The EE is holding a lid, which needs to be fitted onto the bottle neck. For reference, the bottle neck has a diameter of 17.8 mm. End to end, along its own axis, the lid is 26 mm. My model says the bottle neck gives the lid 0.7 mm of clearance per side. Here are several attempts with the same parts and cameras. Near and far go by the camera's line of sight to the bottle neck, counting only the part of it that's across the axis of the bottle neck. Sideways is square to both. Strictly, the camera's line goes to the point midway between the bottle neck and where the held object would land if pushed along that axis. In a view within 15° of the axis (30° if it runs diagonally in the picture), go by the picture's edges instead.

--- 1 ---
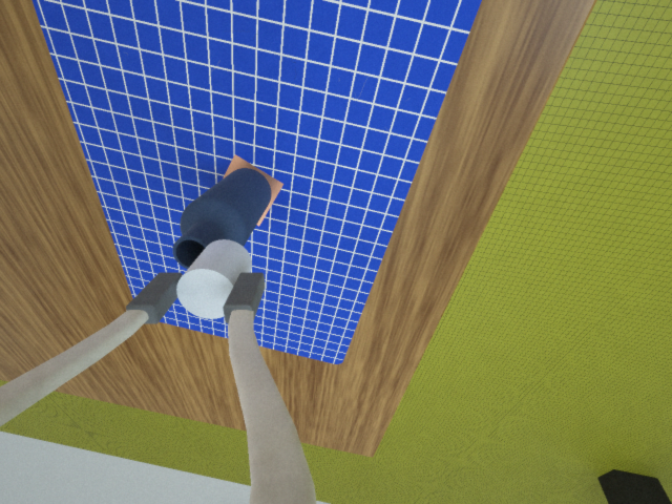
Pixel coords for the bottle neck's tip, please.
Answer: [191, 254]

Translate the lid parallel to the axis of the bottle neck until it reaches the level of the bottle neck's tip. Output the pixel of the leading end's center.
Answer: [231, 255]

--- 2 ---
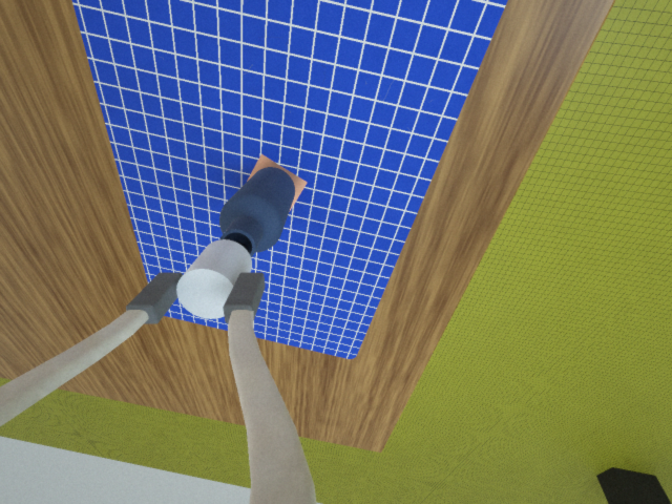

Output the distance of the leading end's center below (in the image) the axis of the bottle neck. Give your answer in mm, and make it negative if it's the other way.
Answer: 0

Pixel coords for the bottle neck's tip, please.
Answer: [237, 246]

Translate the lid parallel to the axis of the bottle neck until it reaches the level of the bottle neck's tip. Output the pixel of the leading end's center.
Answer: [237, 246]

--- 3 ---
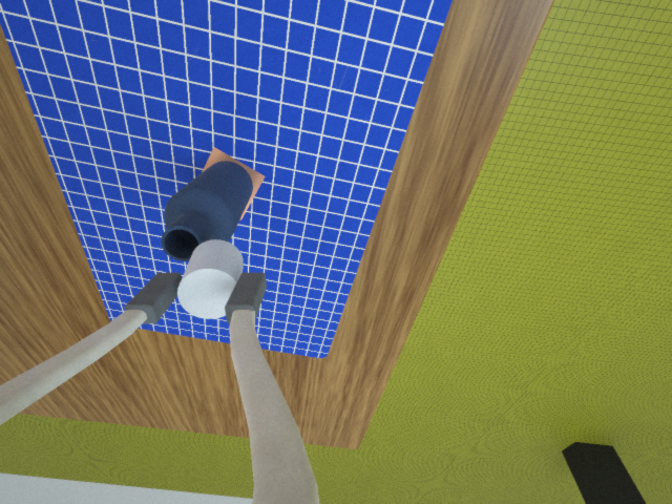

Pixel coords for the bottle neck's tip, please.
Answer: [181, 244]

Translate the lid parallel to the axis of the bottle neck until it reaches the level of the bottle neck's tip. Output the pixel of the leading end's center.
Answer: [220, 255]

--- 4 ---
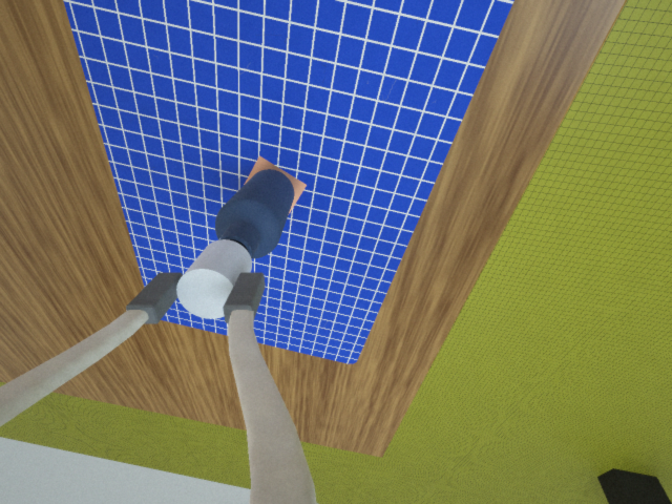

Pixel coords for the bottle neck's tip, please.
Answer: [233, 253]

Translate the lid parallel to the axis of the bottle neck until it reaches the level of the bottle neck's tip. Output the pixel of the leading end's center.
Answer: [232, 253]

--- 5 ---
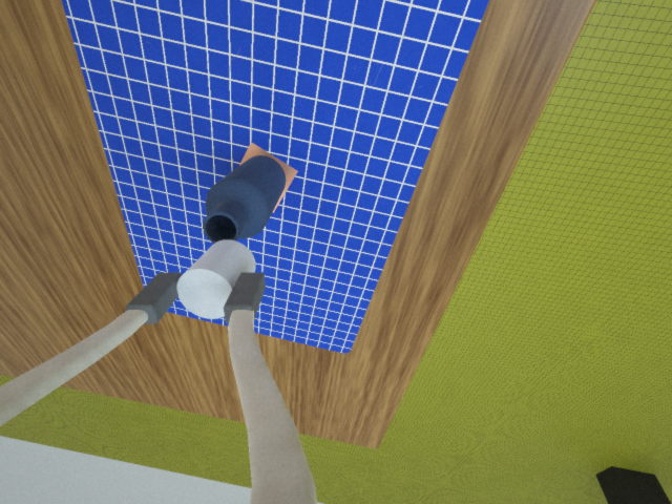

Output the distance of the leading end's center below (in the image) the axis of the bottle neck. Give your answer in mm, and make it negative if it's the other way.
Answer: 8

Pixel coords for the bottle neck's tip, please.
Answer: [221, 229]

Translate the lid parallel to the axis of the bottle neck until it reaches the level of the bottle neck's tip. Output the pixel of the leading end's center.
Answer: [241, 245]

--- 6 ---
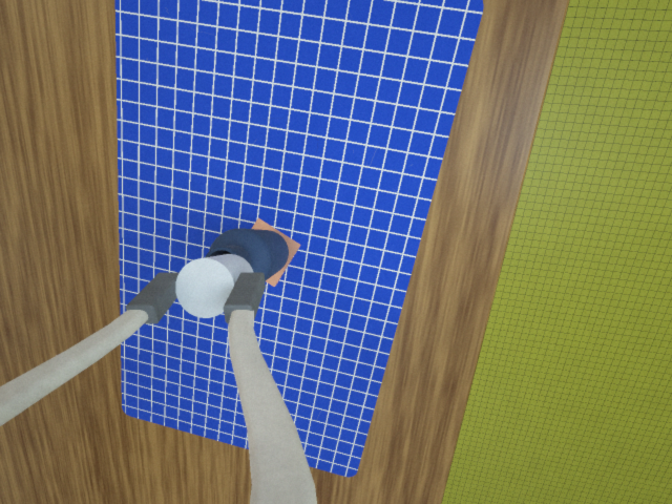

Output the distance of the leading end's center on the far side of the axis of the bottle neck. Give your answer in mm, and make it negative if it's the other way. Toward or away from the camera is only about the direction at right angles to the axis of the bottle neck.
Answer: -5

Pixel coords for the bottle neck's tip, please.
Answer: [221, 265]

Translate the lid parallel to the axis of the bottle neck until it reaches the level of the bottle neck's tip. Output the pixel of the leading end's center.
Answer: [235, 276]

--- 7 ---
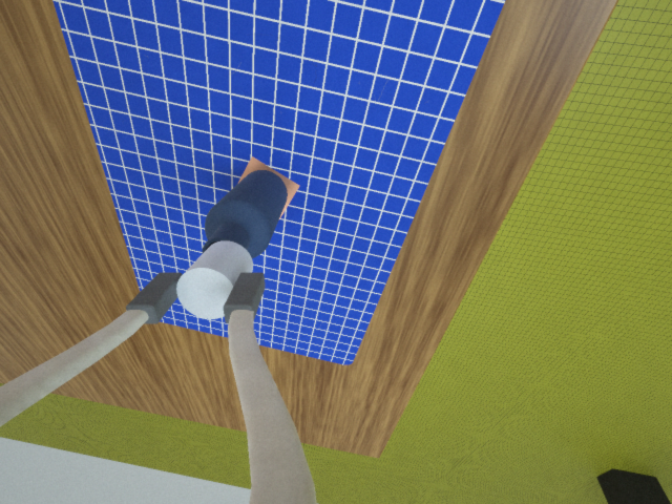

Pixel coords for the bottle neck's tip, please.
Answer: [221, 255]

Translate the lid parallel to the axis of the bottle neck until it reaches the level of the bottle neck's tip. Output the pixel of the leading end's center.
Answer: [233, 256]
